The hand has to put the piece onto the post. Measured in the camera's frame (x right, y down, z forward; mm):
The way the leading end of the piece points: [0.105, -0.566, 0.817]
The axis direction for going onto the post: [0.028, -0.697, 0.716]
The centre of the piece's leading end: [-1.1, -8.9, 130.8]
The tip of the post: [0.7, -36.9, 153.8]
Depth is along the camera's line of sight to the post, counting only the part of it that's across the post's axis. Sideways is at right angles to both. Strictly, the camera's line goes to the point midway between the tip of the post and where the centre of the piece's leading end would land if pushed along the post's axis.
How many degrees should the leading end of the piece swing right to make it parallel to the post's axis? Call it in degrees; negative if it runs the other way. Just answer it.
-5
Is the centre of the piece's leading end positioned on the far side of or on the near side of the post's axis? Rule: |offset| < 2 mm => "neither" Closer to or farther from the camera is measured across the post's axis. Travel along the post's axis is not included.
Far side
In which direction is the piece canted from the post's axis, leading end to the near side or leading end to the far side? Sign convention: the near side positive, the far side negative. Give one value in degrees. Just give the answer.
-9
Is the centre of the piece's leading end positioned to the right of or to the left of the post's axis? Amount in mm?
Left, 0.6 mm
